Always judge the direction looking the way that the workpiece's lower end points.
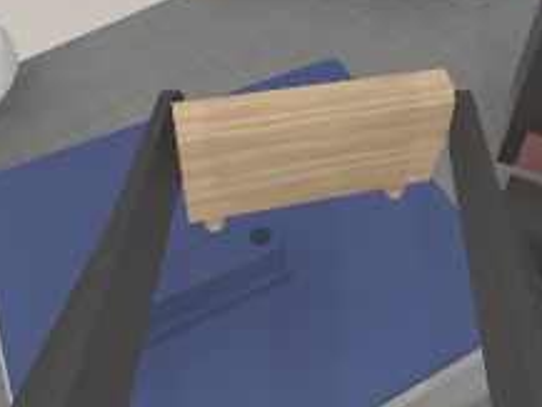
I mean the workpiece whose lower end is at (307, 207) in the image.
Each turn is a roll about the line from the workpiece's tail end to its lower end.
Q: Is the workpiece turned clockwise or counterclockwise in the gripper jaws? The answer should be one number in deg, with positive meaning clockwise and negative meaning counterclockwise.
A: -16
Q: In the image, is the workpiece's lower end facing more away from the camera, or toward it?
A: Away
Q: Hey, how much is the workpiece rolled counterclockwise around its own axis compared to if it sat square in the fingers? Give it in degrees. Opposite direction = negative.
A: 16
